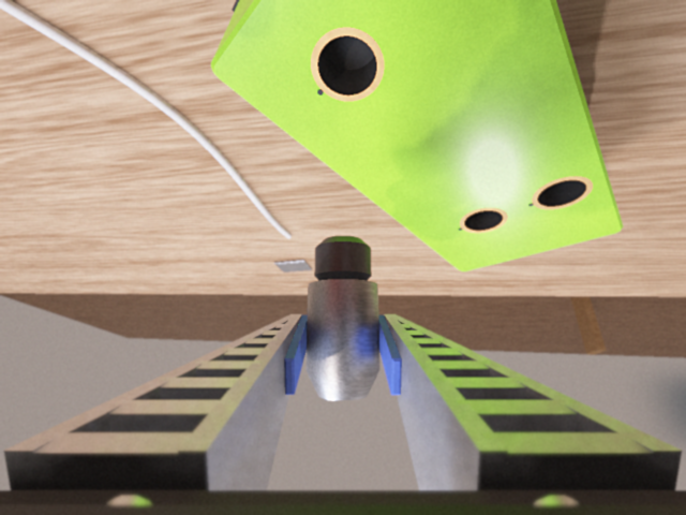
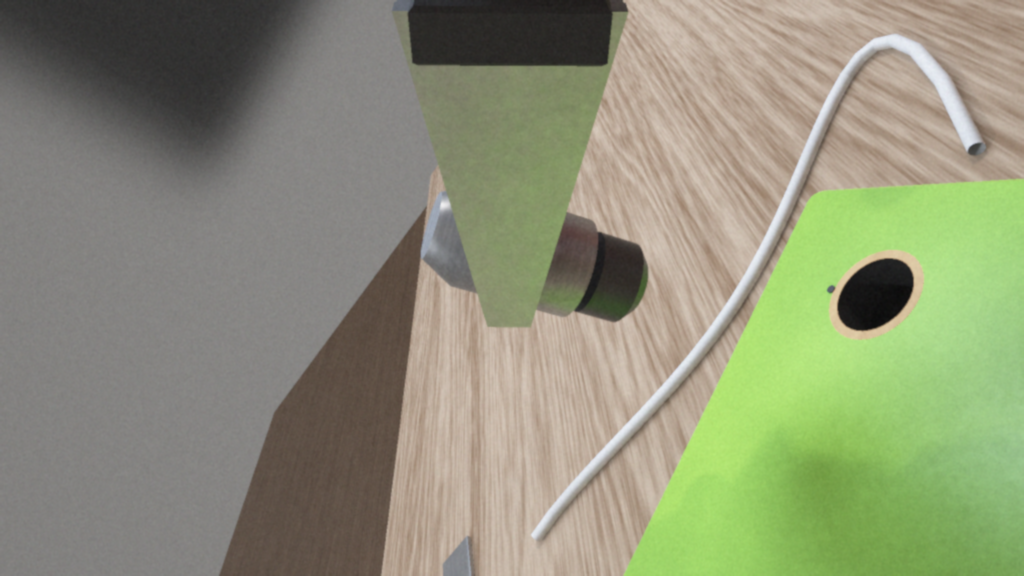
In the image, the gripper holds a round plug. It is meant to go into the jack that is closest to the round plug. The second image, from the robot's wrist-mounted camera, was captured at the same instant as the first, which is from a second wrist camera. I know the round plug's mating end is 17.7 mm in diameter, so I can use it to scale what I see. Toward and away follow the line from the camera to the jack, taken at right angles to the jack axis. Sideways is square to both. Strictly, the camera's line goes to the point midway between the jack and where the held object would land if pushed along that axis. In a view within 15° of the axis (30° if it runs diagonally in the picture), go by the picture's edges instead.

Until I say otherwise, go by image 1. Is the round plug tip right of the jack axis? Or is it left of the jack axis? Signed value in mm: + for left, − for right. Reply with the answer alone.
-3.8
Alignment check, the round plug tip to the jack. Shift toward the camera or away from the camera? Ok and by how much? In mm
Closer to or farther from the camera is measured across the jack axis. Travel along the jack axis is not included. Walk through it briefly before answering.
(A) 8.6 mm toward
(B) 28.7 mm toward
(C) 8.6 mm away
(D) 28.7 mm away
Image 1: tip at (343, 241), jack at (347, 68)
Image 2: tip at (634, 285), jack at (874, 294)
Let g be the gap along the axis, d the offset away from image 1's camera, and s the offset to the right in image 1
s ≈ 3.8 mm
In image 1 it looks 46.8 mm out along the axis: 0.52 g + 0.86 d - 0.03 s = 46.8
In image 2 it looks 36.3 mm out along the axis: 0.73 g + 0.26 d - 0.63 s = 36.3
Solving: g = 42.8 mm, d = 28.7 mm
Final answer: B
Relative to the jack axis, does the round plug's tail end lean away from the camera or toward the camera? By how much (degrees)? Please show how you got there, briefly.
If it were straight, the round plug would be seen about 59° from end-on
It's seen about 74° from end-on
Its tail end leans 74 - 59 = 15° away from the camera, so its tip points toward the camera
Final answer: Away, 15°
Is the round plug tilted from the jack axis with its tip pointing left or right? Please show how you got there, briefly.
Tip at (343, 241)
30 mm back along its center line: (343, 338)
If it were straight, that would be at (334, 335)
The difference has a component of 9.3 px right
At about 3.52 px/mm, that's 9.3 / 3.52 = 2.6 mm
Its tail end leans asin(2.6 / 30) = 5° that way, so its tip points left
Final answer: Left
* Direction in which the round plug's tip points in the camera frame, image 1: [0.00, -0.97, 0.23]
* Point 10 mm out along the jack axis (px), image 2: (844, 271)
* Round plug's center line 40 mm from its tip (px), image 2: (457, 233)
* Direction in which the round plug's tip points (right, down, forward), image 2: [0.93, 0.27, 0.25]
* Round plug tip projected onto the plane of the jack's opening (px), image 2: (767, 371)
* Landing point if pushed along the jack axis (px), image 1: (351, 145)
